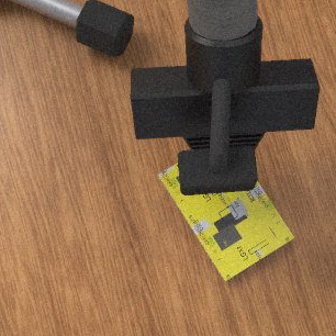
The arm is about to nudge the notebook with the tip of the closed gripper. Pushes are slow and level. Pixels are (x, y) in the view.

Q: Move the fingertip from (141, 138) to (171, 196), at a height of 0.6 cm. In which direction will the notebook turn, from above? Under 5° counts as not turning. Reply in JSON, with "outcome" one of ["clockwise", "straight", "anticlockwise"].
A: {"outcome": "anticlockwise"}

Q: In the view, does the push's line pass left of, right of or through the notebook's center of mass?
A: Left of it

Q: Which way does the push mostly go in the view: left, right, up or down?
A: down
